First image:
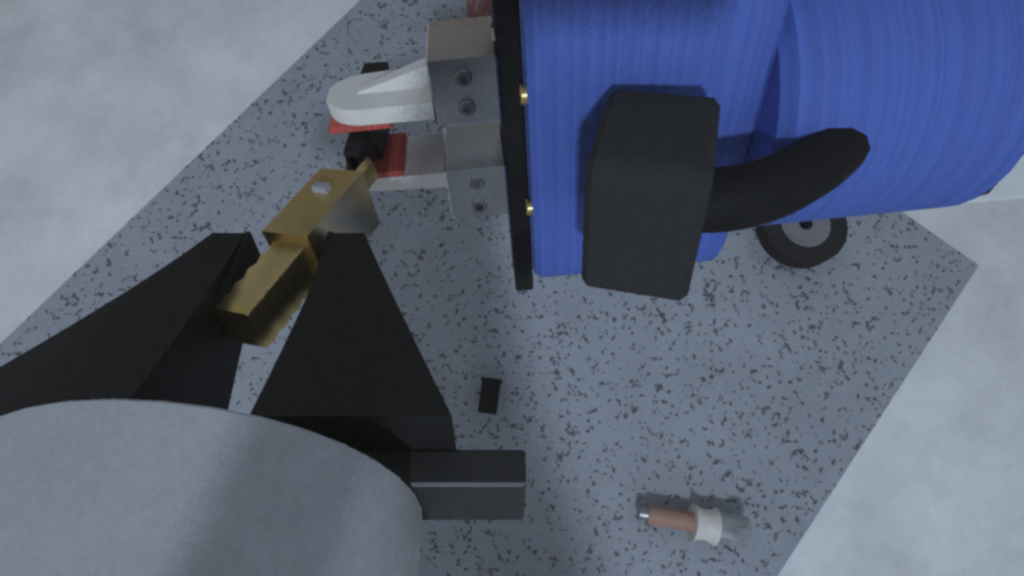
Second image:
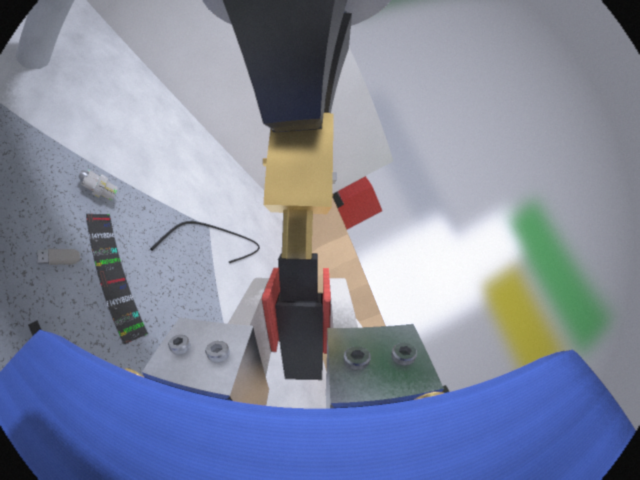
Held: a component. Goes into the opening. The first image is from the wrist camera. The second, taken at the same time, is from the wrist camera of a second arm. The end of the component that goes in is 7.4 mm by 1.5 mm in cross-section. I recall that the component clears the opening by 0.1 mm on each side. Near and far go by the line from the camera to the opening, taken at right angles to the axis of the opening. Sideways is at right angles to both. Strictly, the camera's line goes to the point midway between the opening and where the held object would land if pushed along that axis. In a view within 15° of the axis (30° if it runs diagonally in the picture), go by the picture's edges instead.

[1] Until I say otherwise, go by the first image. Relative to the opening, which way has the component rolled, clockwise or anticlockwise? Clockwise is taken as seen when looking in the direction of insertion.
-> anticlockwise

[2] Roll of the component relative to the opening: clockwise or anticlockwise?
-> anticlockwise

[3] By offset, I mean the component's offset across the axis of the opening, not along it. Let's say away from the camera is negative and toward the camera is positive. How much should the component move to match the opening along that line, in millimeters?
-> -2 mm

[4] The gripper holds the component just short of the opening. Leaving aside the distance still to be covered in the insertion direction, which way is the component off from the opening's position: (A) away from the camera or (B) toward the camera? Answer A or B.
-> B

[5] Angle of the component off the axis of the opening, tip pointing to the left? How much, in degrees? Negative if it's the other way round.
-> -17
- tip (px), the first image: [373, 169]
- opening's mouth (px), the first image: [356, 168]
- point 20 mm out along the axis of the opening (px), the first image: [342, 218]
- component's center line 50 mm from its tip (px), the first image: [259, 306]
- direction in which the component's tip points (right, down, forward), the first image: [0.31, -0.68, 0.66]
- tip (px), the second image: [296, 258]
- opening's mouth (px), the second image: [298, 255]
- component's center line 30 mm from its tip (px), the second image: [301, 142]
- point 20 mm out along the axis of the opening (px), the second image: [296, 177]
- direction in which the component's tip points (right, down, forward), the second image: [-0.03, 1.00, -0.03]
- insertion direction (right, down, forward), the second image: [0.00, 0.96, 0.29]
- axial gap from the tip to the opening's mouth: 1 mm
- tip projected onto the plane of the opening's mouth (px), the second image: [296, 261]
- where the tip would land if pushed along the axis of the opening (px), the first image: [373, 167]
